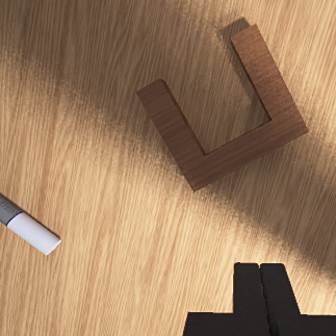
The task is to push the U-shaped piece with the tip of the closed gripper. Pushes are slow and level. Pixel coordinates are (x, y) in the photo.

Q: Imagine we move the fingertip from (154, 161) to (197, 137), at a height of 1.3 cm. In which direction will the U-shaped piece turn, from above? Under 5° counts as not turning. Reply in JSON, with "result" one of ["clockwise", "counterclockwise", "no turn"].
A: {"result": "no turn"}
